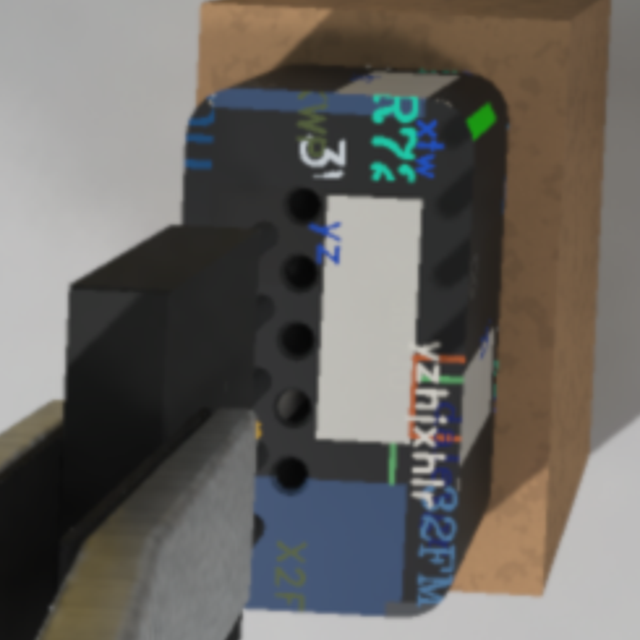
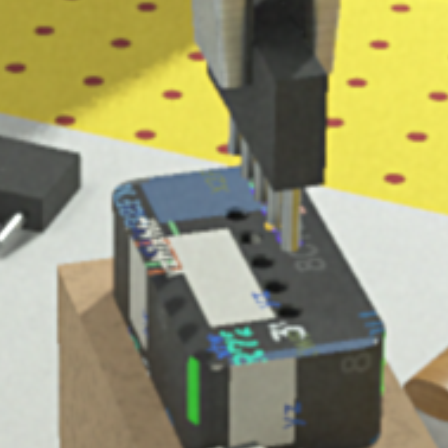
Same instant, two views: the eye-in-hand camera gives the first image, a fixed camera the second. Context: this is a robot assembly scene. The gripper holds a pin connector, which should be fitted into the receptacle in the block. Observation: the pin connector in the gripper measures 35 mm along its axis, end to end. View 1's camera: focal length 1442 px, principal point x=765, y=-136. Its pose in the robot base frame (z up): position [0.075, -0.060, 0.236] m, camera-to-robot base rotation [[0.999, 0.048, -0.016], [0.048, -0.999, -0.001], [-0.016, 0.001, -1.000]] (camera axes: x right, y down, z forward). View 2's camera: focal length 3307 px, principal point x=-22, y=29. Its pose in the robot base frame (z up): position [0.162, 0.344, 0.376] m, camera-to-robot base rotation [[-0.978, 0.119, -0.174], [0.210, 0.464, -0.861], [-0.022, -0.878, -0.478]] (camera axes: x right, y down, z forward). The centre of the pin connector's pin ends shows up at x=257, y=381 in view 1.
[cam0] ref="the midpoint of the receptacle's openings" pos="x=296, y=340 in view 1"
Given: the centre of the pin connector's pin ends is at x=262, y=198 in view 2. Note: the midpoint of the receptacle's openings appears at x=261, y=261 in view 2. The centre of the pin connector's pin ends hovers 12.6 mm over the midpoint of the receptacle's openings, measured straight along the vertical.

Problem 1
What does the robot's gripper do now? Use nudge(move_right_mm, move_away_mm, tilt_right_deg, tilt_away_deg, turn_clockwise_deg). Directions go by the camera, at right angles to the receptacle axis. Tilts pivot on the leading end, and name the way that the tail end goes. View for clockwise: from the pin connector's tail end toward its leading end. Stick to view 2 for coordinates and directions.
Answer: nudge(0.1, -0.3, 0, 0, 0)
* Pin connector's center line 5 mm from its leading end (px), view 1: x=240, y=398
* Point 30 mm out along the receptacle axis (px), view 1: x=191, y=442
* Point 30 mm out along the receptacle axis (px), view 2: x=265, y=111
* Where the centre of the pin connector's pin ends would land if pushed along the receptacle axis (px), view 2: x=261, y=260
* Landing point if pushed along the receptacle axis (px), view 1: x=296, y=343

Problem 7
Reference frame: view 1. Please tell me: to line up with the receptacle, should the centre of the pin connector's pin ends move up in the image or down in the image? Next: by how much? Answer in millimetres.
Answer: 0 mm
